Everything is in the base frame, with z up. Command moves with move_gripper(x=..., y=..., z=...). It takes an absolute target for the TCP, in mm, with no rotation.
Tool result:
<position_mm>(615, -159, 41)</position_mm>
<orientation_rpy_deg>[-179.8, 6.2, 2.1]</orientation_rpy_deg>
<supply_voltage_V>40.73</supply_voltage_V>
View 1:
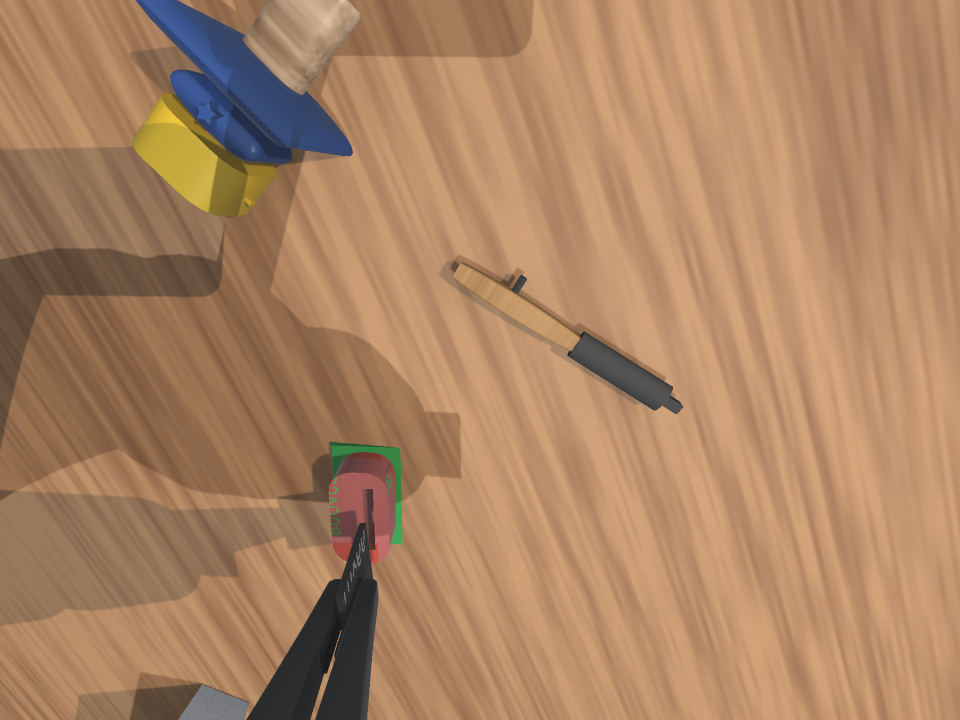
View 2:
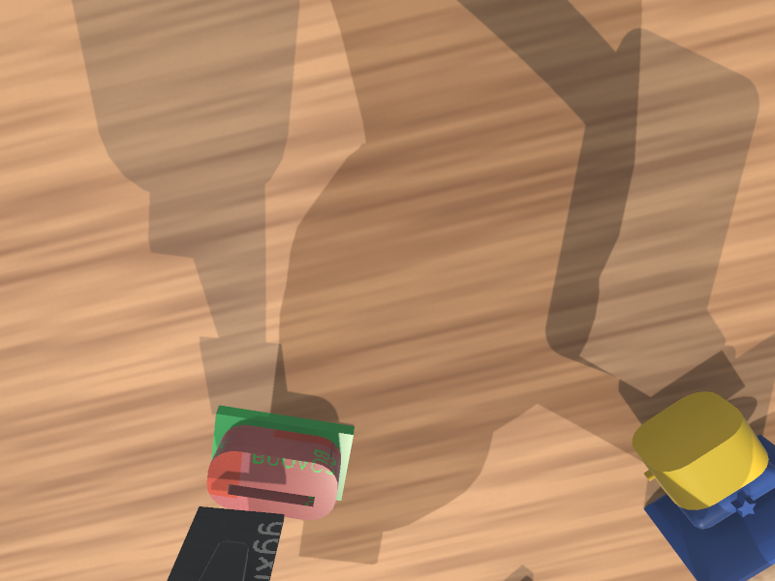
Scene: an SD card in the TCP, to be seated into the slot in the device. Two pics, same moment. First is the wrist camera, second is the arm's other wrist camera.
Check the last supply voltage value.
40.73 V
